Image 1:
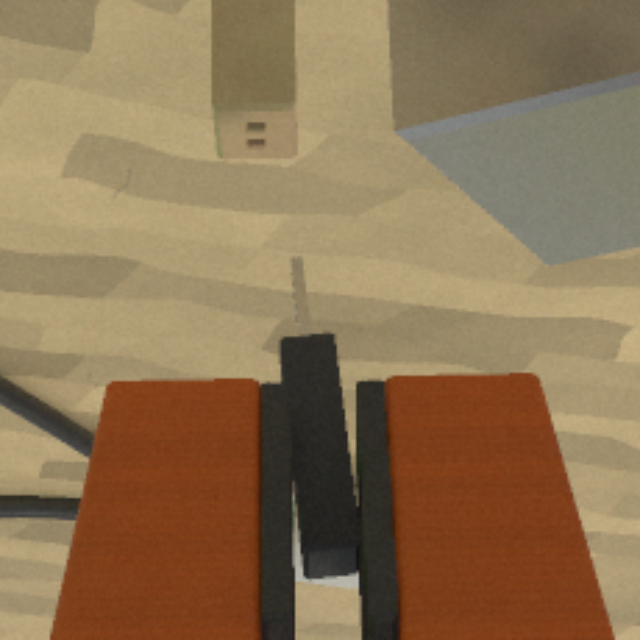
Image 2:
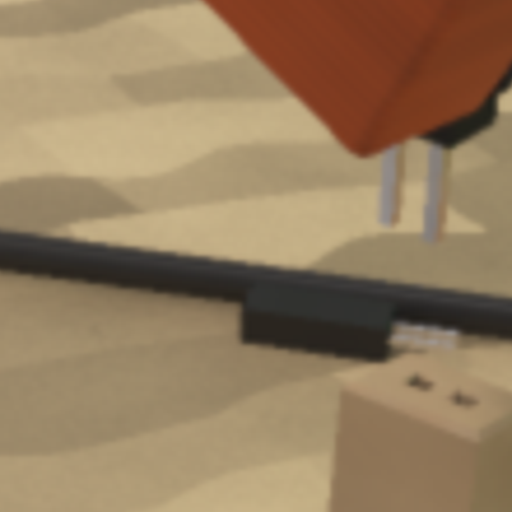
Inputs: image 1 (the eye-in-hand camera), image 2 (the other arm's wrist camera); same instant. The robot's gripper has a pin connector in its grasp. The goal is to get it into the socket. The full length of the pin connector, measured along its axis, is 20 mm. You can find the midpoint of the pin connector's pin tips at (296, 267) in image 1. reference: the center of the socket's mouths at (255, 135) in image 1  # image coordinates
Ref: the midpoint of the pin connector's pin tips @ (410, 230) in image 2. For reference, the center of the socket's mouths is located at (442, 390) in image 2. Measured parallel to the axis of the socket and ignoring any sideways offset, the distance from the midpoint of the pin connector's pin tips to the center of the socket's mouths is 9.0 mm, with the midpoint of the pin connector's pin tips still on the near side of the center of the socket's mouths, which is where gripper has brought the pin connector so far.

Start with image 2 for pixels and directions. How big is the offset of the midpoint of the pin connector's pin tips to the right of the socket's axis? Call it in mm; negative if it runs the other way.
-2.4
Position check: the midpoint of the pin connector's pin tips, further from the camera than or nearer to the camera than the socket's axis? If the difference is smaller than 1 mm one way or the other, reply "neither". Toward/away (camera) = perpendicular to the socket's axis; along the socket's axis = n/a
nearer
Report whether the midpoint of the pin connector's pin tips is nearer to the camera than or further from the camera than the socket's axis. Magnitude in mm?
nearer, 1.5 mm
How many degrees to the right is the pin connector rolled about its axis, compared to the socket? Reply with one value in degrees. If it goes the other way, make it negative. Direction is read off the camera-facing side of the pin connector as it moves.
0
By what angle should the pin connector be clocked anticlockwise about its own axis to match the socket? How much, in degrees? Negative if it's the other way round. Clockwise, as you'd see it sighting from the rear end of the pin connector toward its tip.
0
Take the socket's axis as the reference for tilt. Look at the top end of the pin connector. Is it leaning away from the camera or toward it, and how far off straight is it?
Toward the camera, 5 degrees
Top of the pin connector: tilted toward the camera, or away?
Toward
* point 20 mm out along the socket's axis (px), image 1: (258, 424)
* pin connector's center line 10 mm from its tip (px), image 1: (314, 413)
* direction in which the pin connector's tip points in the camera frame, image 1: [-0.10, -0.82, 0.57]
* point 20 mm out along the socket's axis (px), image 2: (490, 9)
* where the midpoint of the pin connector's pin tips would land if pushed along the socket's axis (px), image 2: (391, 397)
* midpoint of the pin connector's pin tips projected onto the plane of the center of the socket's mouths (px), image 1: (294, 142)
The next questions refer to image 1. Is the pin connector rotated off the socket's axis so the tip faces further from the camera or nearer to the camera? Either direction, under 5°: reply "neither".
neither
